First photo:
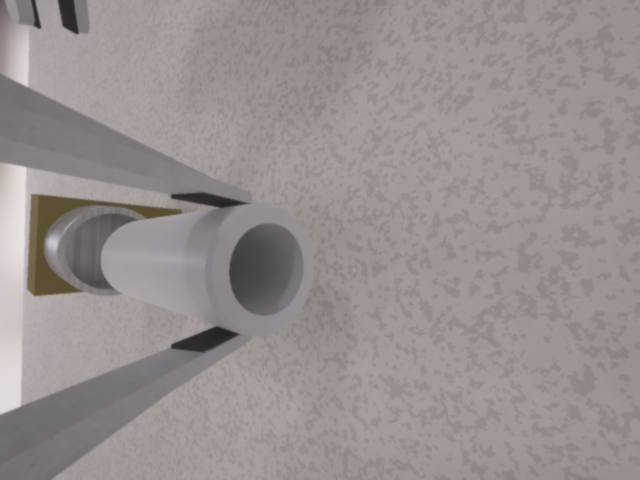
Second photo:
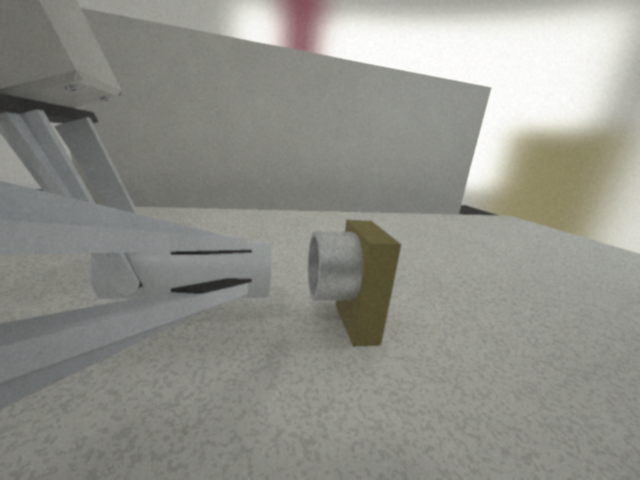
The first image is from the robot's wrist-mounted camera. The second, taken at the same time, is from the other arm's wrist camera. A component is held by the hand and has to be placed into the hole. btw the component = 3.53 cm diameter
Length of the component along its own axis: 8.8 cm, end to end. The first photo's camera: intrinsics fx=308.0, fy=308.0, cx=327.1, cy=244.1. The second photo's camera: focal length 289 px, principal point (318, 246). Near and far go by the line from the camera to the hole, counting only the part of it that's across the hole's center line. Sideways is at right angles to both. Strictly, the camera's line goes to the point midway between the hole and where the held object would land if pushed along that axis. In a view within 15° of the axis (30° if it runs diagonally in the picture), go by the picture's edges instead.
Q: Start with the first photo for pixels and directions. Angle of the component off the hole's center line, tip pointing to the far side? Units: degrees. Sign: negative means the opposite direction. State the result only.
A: 5

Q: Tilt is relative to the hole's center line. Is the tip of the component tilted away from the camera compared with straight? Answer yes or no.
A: yes

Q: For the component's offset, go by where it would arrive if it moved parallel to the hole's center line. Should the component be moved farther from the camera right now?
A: No

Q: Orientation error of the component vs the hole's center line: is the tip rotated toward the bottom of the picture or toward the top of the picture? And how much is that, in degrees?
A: Down, 4°

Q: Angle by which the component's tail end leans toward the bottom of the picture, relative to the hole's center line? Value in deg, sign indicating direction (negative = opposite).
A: -4

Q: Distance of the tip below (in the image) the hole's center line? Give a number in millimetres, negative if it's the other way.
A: -1.4

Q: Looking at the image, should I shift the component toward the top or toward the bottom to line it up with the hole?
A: Shift it toward the bottom of the image.
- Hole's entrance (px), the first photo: (115, 251)
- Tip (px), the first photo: (148, 258)
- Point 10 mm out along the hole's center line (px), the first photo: (122, 254)
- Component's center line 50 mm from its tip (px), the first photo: (201, 263)
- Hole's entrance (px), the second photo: (313, 265)
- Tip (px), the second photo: (267, 270)
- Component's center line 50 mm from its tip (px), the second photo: (180, 268)
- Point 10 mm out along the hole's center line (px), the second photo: (297, 265)
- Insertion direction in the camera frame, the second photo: [0.98, 0.03, 0.19]
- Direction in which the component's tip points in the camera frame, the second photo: [0.95, 0.05, 0.30]
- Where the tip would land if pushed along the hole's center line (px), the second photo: (312, 270)
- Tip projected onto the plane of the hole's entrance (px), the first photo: (123, 251)
